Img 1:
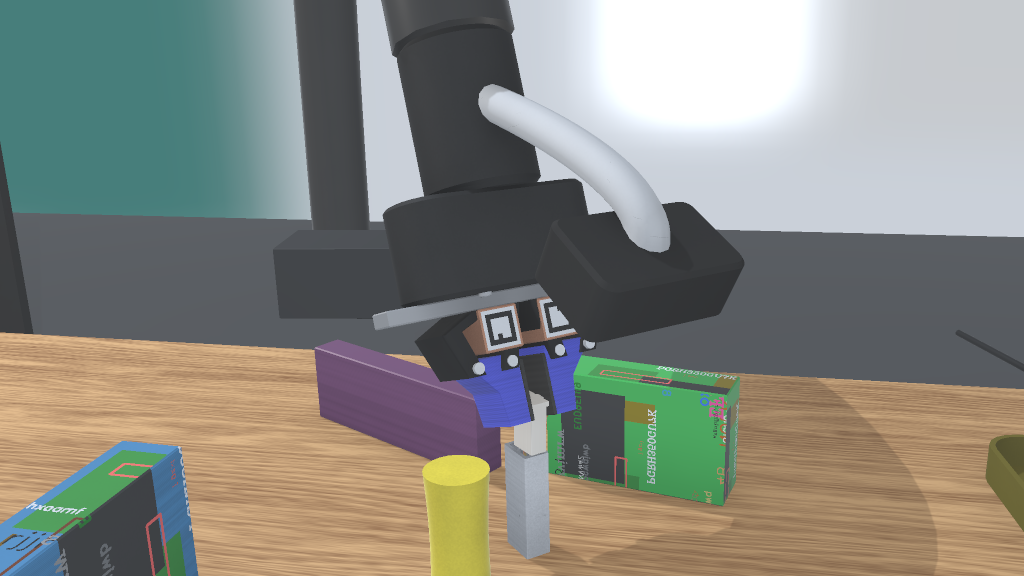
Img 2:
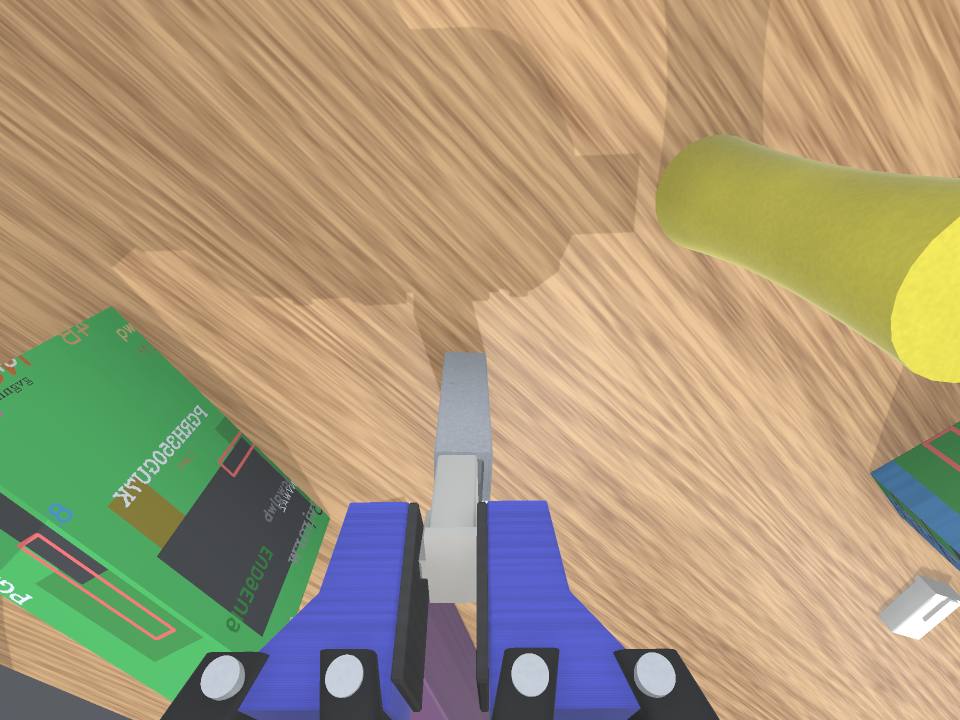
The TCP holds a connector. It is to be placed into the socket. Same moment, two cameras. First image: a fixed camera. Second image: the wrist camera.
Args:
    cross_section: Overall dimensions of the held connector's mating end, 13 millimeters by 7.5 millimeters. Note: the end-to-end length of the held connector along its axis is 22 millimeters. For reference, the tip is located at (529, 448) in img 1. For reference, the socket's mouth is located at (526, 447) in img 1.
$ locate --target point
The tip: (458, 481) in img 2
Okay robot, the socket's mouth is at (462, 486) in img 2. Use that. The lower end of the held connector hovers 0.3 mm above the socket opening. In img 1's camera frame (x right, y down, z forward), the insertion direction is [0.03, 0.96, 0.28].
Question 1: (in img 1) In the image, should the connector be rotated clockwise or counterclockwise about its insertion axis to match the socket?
clockwise
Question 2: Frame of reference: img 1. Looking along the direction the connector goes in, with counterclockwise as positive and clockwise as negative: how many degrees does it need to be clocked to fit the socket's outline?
-4°
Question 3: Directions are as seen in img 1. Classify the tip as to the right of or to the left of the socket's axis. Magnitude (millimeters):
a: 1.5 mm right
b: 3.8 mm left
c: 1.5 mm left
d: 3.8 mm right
a
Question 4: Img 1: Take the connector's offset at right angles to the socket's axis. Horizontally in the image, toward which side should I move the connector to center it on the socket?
The left.
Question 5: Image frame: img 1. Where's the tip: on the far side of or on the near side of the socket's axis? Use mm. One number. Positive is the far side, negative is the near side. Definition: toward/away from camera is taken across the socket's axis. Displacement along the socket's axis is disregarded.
-1.0
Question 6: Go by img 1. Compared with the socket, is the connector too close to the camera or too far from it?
Too close
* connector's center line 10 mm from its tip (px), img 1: (529, 425)
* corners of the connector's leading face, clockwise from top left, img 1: (513, 444), (528, 440), (546, 451), (531, 456)
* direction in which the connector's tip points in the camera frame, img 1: [0.00, 0.96, 0.27]
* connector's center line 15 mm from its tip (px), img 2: (454, 538)
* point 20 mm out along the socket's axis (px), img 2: (460, 567)
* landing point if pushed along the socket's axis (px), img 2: (458, 480)
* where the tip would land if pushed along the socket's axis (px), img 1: (529, 448)
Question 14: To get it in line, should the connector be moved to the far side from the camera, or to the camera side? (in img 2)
To the far side from the camera, 1.6 mm.
